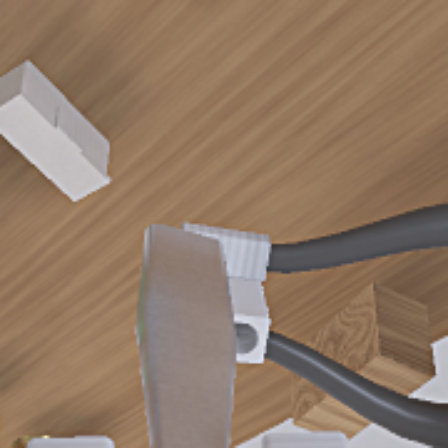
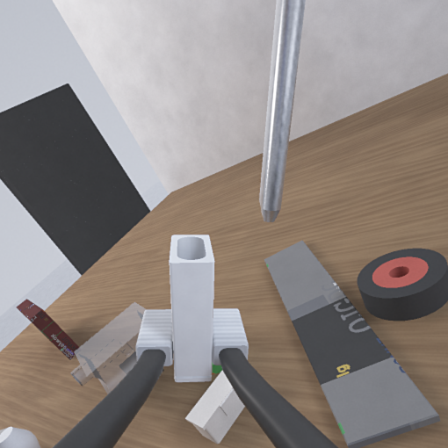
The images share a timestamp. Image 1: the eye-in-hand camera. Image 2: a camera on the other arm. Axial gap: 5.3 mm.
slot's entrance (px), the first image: x=216, y=335
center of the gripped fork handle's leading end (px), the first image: x=184, y=237
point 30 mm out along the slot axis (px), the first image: x=222, y=393
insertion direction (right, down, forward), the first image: [-0.04, -0.47, 0.88]
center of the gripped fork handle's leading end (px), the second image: x=268, y=217
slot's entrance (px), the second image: x=191, y=247
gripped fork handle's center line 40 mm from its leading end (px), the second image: x=285, y=48
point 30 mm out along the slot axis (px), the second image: x=189, y=122
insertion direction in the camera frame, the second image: [0.00, 0.87, 0.49]
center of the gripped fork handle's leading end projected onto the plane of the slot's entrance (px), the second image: x=266, y=235
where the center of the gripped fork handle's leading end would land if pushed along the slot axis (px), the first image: x=184, y=230
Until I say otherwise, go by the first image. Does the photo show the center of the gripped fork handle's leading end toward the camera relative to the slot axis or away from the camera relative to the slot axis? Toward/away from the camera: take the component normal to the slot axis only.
toward
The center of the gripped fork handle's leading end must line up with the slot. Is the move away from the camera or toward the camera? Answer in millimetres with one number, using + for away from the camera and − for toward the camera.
24.5
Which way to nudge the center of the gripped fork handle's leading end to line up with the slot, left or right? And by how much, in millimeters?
right, 5.8 mm
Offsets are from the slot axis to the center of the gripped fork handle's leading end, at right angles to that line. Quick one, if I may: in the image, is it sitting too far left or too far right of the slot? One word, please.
left
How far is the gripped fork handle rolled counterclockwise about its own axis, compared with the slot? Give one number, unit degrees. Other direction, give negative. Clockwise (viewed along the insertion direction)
-8
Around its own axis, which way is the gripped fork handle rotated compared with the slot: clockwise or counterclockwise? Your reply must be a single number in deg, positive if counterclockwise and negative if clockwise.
-8
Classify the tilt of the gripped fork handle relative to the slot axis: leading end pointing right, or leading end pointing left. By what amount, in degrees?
0°
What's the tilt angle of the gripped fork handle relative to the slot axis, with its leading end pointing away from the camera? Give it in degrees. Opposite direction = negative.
0
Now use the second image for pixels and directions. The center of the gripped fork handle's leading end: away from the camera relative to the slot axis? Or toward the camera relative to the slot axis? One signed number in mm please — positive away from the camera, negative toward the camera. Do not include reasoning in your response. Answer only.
13.3
